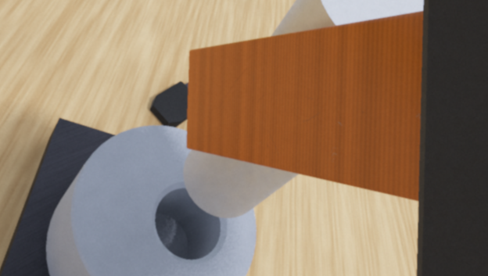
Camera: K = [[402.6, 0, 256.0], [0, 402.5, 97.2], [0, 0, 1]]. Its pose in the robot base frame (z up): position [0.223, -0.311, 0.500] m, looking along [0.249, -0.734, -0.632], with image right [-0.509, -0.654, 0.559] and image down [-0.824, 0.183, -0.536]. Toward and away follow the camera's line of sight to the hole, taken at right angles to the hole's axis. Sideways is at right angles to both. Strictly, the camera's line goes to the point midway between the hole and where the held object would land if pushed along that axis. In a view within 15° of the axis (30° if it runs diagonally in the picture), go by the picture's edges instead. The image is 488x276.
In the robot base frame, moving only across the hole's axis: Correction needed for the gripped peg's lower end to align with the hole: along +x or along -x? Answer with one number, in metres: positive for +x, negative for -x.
-0.0042
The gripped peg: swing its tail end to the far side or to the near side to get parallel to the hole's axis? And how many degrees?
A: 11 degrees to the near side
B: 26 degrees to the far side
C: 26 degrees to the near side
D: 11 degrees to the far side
D
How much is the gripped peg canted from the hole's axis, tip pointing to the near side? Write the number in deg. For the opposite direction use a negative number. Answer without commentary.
-11
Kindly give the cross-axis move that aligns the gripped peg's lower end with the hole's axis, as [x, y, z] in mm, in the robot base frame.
[-4.2, -3.7, 0.0]
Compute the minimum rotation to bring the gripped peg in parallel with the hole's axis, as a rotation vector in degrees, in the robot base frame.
[11, -1, 0]
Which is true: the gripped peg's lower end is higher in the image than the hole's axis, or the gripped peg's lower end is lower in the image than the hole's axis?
Higher
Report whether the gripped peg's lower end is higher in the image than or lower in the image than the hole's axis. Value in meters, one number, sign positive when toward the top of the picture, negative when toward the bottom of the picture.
0.0047
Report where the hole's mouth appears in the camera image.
(191, 220)
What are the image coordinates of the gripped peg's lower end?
(224, 175)
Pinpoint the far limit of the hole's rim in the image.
(214, 201)
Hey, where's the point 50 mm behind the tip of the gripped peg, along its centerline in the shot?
(311, 85)
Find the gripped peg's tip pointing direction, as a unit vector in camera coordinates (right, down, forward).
[-0.41, 0.51, 0.76]
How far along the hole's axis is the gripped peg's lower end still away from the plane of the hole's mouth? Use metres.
0.0318 m
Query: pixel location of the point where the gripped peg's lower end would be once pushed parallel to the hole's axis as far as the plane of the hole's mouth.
(177, 214)
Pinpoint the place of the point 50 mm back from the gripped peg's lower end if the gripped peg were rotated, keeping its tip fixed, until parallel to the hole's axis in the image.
(342, 80)
